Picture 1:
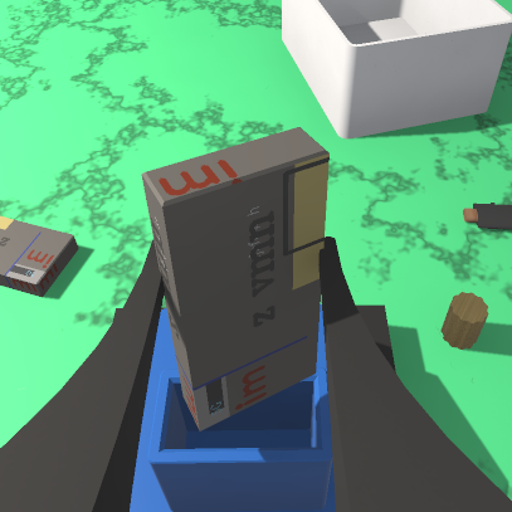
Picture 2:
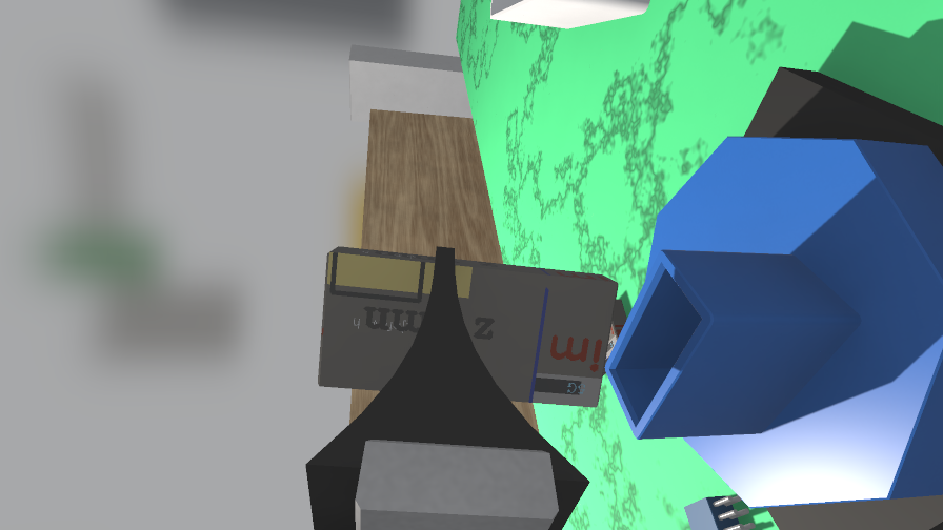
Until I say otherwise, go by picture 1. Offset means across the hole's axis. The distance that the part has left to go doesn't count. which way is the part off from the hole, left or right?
right
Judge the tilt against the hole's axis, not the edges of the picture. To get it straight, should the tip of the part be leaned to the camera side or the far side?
Lean it 7° to the far side.
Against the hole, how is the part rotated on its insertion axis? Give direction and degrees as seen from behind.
Anticlockwise 29°
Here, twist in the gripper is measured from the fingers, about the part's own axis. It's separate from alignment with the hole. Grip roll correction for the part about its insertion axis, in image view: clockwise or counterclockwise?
clockwise
